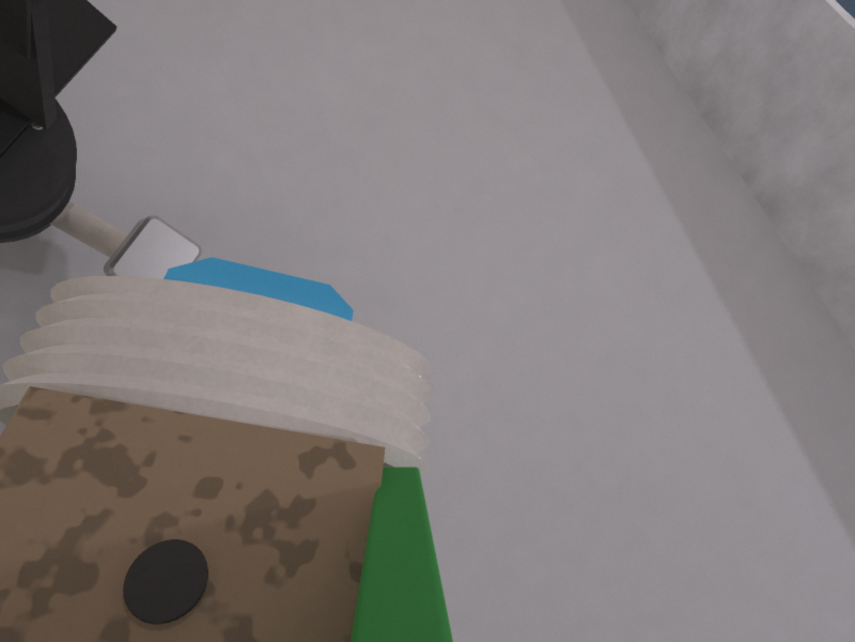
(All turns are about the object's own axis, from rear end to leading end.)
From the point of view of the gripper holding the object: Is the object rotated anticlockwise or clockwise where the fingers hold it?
clockwise

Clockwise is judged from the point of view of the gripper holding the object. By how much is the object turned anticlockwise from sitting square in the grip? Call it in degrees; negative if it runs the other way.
-18.9

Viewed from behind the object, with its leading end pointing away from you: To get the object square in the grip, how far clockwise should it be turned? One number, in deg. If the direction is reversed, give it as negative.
-18.9
